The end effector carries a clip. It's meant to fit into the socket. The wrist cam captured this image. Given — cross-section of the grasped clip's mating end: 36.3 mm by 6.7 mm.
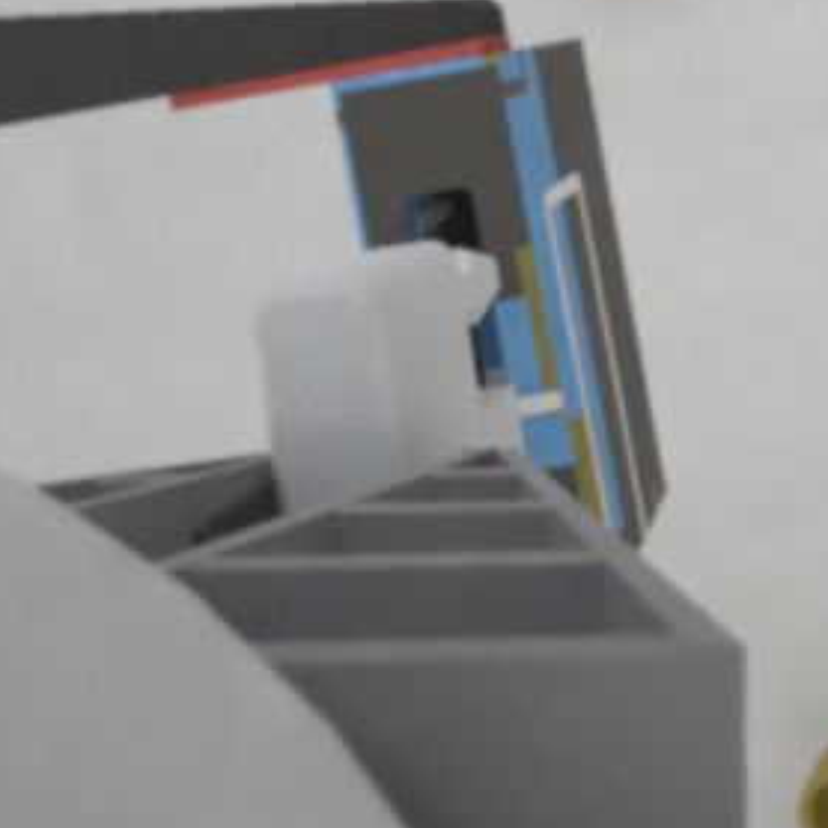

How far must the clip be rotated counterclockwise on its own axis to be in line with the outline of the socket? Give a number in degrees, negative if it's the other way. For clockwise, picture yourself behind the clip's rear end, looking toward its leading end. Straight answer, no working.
1.1

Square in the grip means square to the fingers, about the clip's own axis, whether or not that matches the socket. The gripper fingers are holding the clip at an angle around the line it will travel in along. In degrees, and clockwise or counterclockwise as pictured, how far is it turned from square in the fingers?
8.5 degrees, counterclockwise

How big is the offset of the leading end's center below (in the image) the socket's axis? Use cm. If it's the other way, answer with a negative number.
0.4

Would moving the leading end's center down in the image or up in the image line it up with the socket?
Up

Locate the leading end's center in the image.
(487, 424)

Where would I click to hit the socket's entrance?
(468, 368)

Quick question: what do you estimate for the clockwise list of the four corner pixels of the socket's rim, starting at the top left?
(397, 198), (470, 185), (538, 536), (466, 550)

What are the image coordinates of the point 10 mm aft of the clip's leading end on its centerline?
(460, 450)

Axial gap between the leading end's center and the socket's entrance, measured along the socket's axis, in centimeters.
0.8 cm

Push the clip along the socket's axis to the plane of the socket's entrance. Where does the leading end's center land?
(506, 403)
